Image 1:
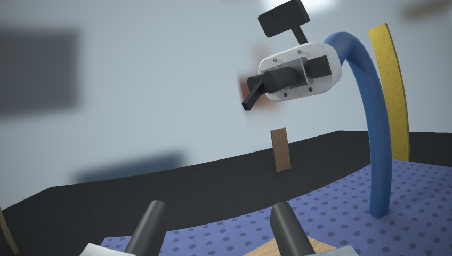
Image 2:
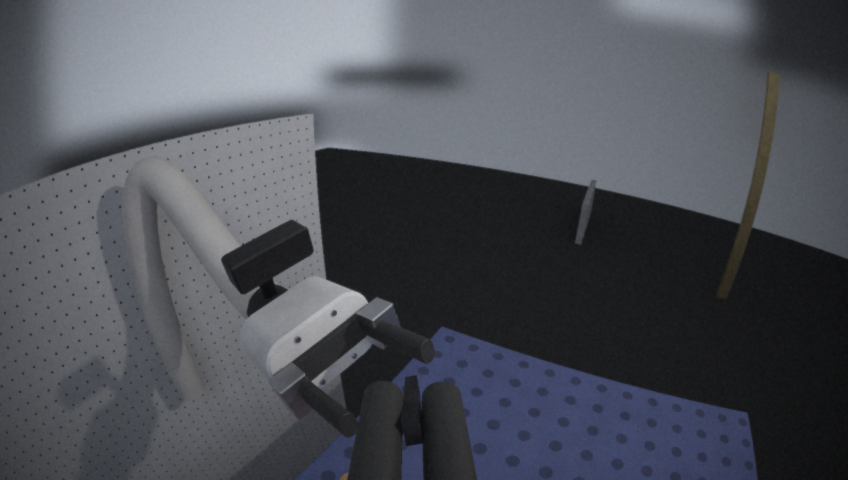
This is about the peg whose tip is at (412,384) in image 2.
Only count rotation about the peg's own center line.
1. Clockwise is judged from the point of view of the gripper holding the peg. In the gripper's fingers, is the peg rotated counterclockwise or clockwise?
Counterclockwise
